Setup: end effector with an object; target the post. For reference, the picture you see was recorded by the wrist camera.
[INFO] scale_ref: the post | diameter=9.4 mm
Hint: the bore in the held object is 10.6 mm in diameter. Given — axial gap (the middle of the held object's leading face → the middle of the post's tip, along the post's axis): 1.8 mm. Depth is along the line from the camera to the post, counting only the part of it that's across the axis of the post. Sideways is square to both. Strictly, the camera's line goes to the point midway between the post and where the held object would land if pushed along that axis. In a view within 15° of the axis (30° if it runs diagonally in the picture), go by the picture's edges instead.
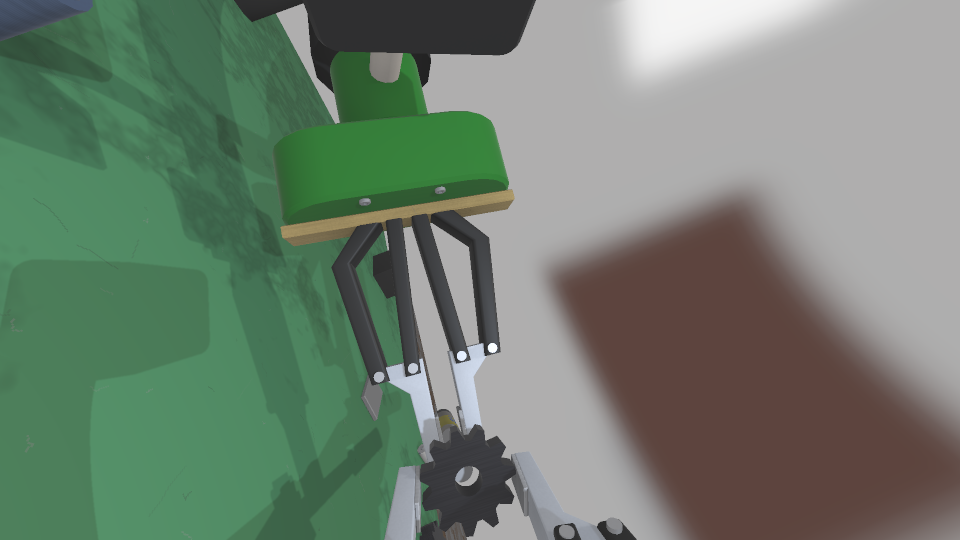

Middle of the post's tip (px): [461, 469]
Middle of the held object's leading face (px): [466, 472]
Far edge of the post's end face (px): [465, 481]
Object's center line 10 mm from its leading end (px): [468, 480]
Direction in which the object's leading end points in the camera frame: [-0.13, 0.21, 0.97]
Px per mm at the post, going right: 2.5
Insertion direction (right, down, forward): [-0.16, 0.22, 0.96]
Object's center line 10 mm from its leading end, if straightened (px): [469, 480]
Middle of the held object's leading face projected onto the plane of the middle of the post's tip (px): [465, 470]
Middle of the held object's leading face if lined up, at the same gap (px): [462, 471]
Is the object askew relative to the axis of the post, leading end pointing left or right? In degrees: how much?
2.1° right
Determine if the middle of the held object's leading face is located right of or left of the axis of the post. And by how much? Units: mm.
1.4 mm right
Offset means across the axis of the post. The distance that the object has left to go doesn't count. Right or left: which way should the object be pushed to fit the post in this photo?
It should be pushed to the left.
